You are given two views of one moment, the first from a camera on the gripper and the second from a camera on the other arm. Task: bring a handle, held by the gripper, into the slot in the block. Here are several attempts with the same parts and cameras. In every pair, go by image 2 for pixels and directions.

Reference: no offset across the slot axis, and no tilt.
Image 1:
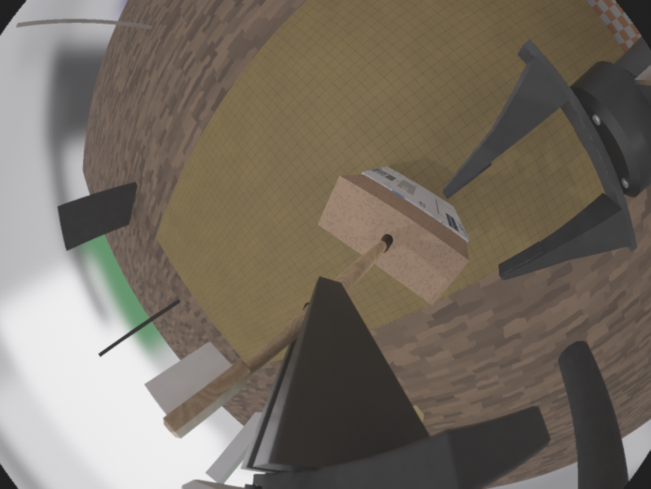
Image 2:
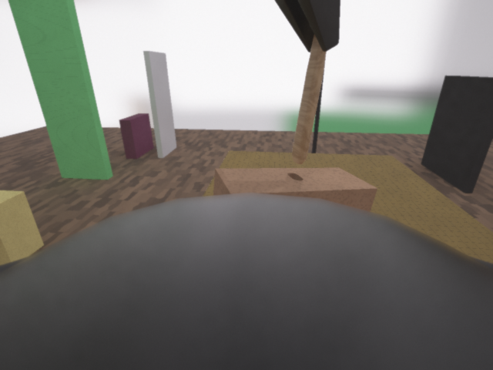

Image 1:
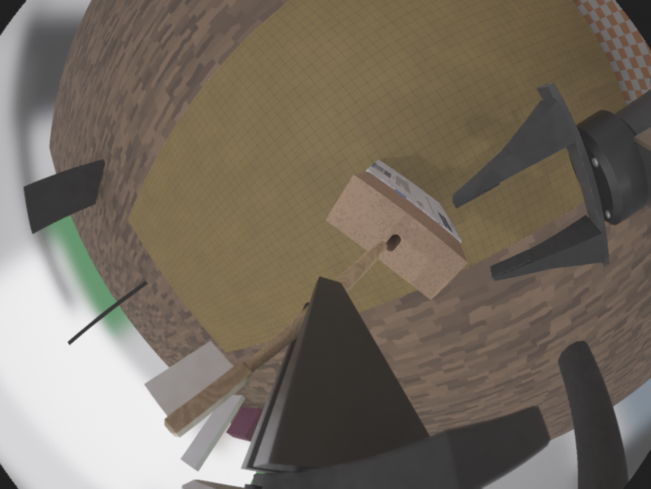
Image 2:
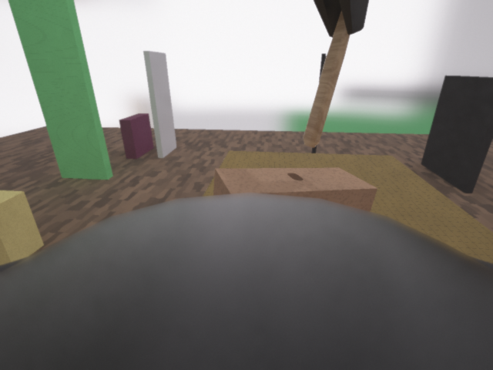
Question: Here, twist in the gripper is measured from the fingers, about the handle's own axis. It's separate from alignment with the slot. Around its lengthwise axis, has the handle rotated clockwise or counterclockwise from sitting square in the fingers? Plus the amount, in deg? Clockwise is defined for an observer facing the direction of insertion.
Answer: 3.9 degrees clockwise
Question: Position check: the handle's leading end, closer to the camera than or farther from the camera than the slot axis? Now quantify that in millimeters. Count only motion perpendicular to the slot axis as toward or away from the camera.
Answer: 3 mm farther
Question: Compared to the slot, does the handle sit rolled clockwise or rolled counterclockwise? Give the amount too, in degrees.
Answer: 2.1 degrees counterclockwise
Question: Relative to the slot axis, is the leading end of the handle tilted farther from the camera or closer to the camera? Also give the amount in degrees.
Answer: 5.7 degrees closer
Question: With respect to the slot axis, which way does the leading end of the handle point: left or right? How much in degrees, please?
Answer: 5.1 degrees left
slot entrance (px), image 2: (295, 176)
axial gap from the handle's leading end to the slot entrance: 21 mm

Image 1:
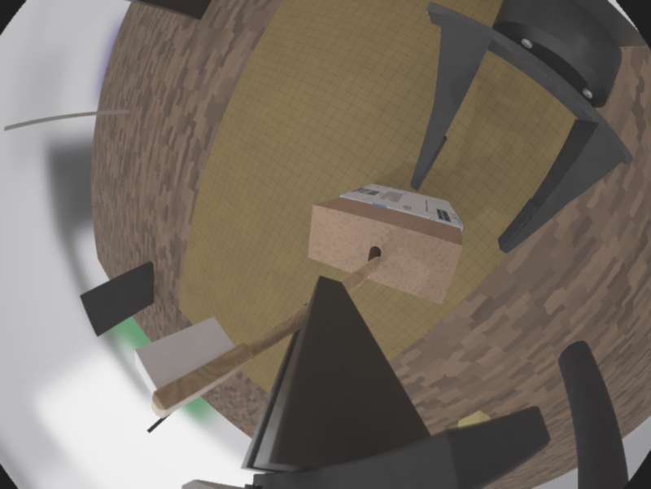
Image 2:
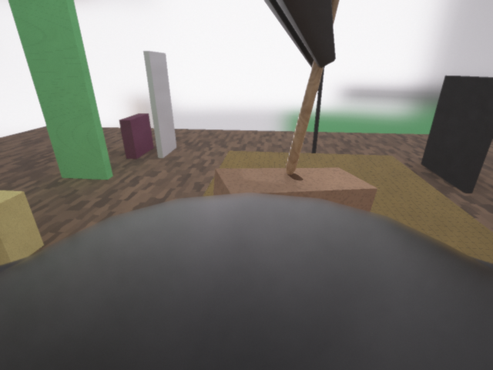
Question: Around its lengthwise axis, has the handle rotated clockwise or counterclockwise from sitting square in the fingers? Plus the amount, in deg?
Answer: 10.7 degrees clockwise
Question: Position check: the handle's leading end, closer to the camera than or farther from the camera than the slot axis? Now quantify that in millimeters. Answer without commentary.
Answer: 2 mm farther
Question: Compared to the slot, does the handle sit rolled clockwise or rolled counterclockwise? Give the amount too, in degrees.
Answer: 29.4 degrees clockwise
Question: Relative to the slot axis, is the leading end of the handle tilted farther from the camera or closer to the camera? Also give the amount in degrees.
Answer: 7.7 degrees farther
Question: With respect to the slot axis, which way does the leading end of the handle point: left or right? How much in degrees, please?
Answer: 4.5 degrees left
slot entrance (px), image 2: (295, 176)
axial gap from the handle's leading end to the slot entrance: 2 mm

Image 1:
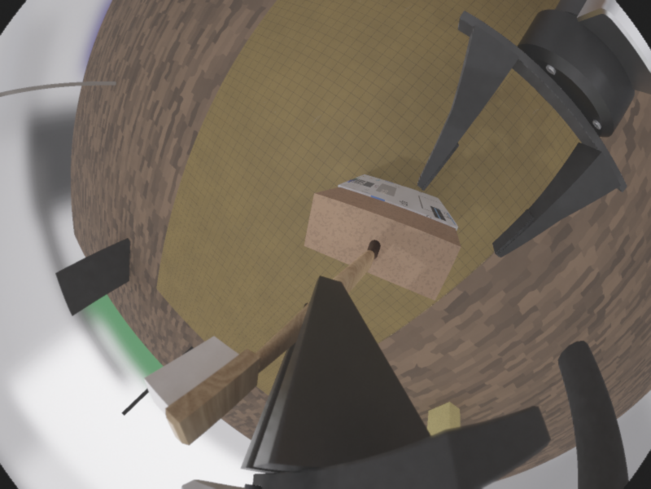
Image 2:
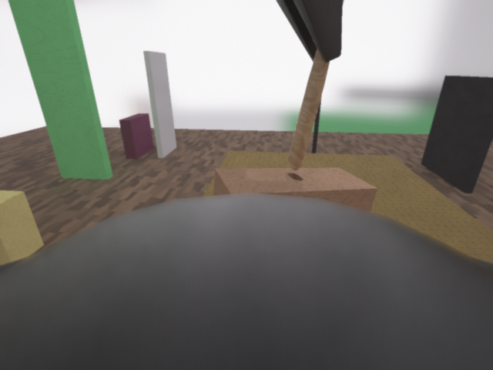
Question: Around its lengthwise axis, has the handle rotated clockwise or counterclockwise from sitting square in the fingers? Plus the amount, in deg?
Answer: 13.9 degrees counterclockwise
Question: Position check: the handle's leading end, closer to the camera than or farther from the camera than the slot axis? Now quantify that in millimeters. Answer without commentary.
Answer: 4 mm farther
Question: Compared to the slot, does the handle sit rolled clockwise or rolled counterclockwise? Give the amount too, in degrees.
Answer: 1.5 degrees counterclockwise
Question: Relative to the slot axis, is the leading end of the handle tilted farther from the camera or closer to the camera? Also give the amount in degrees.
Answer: 6.3 degrees farther
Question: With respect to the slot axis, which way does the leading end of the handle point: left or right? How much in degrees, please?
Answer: 4.3 degrees left
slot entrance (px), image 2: (295, 176)
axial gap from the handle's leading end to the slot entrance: 5 mm

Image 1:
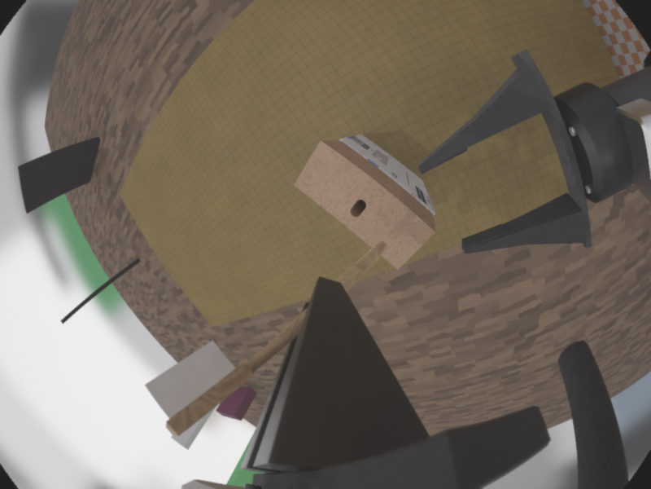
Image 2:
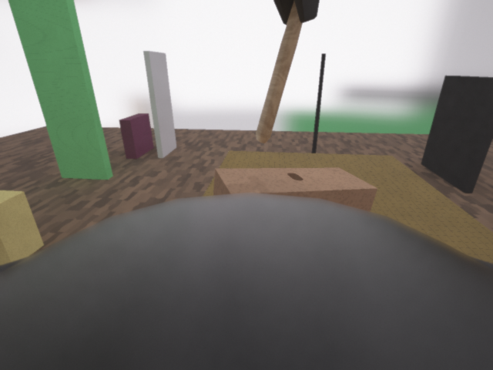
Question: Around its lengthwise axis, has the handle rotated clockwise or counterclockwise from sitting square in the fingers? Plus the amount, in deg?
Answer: 11.1 degrees clockwise
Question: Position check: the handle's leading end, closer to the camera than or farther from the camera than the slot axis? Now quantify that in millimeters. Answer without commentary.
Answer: 11 mm closer
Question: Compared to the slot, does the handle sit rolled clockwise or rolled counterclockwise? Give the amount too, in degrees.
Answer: 0.9 degrees clockwise
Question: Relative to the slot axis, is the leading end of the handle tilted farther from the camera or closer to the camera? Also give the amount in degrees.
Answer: 4.4 degrees closer
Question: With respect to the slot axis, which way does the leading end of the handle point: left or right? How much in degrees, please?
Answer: 8.1 degrees left
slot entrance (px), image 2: (295, 176)
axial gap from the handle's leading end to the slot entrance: 23 mm

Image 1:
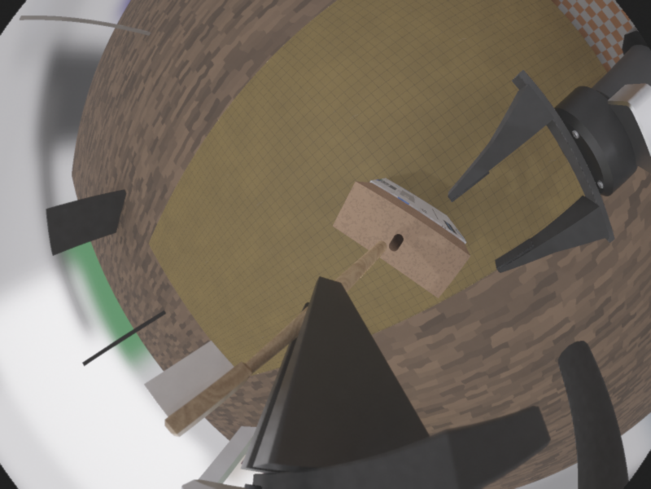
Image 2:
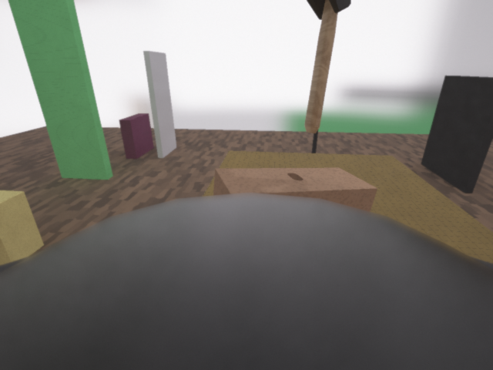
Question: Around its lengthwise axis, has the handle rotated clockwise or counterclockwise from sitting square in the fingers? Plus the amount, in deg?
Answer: 6.0 degrees clockwise
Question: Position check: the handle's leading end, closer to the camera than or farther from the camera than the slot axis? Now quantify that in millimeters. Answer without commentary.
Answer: 3 mm farther
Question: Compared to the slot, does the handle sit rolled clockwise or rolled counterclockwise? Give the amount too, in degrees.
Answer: 6.2 degrees clockwise
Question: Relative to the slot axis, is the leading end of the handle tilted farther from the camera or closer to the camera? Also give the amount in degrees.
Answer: 4.9 degrees closer
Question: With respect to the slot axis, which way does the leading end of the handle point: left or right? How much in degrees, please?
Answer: 1.8 degrees right
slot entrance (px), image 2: (295, 176)
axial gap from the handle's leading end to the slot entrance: 30 mm
